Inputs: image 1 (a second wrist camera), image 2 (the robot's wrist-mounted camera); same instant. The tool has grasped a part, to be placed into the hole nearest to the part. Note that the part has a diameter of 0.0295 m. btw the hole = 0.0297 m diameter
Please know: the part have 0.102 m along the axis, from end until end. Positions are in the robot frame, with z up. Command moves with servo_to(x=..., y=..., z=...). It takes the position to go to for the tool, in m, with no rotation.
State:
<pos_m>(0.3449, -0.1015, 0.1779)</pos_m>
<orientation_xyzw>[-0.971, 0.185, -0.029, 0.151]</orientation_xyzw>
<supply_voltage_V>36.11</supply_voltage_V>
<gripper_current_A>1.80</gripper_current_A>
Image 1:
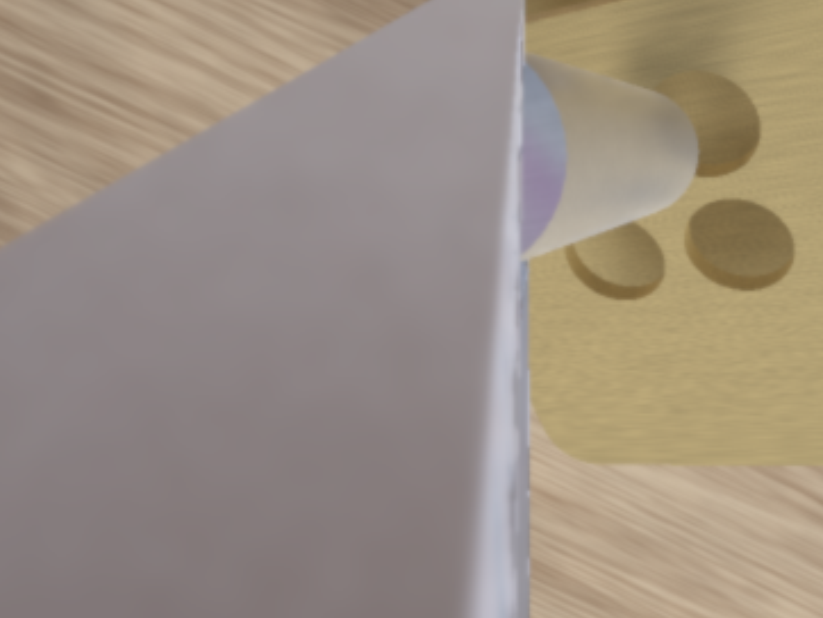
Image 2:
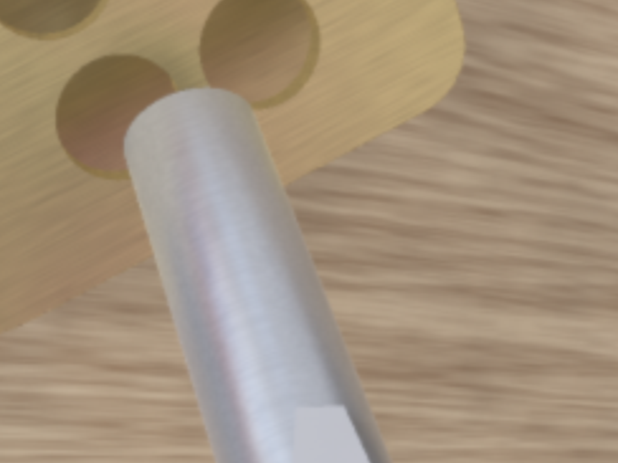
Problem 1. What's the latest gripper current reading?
1.80 A
